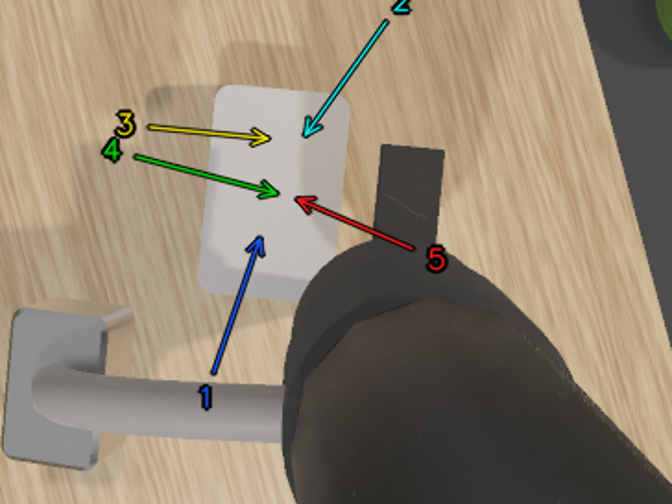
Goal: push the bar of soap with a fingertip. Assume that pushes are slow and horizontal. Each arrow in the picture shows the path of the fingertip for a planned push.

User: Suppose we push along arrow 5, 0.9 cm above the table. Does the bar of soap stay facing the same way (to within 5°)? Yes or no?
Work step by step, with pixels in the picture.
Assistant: The push goes from (412, 248) to (298, 199).
In the picture, it goes mostly left.
The center of mass is at (274, 191).
The push's line passes through the center of mass.
Pushing left, through the center of mass, slides it with almost no turn.
Answer: Yes
